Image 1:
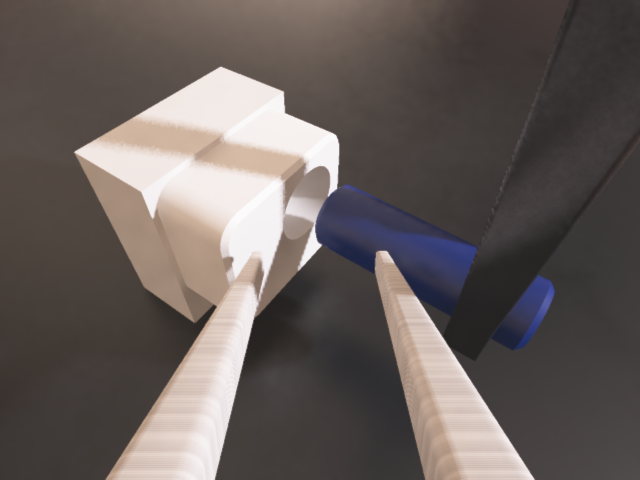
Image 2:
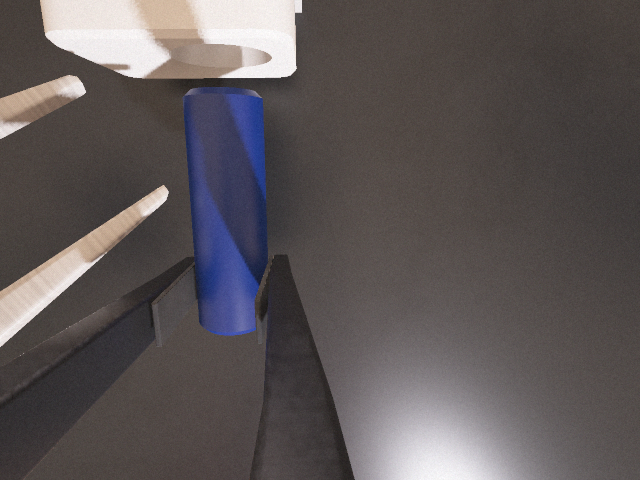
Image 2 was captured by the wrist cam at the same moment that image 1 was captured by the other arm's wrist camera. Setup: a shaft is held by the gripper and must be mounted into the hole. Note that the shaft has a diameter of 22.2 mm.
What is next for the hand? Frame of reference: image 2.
It's lined up and straight, so slide it straight in.
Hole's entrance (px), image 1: [308, 203]
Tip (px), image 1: [330, 212]
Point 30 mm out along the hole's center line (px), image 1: [383, 241]
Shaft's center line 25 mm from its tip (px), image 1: [395, 246]
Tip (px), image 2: [223, 91]
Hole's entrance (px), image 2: [221, 57]
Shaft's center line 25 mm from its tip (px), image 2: [227, 180]
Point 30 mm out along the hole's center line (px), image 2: [228, 165]
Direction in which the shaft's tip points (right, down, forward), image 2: [0.00, -0.98, -0.22]
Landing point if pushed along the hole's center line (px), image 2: [221, 56]
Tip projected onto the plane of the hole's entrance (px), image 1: [308, 201]
